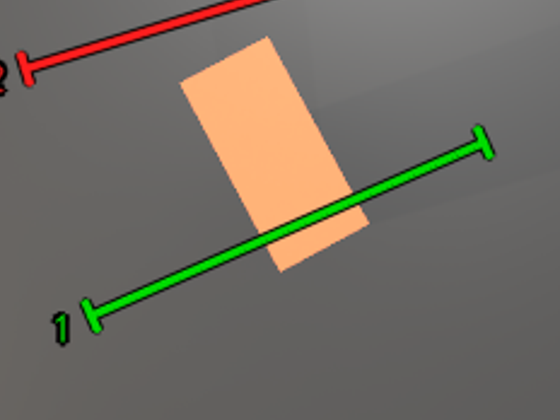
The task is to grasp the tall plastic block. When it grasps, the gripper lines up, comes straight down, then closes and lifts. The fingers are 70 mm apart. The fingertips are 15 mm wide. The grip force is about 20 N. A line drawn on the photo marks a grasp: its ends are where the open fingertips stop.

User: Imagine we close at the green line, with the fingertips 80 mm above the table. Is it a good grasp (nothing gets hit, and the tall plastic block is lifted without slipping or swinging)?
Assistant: Yes.
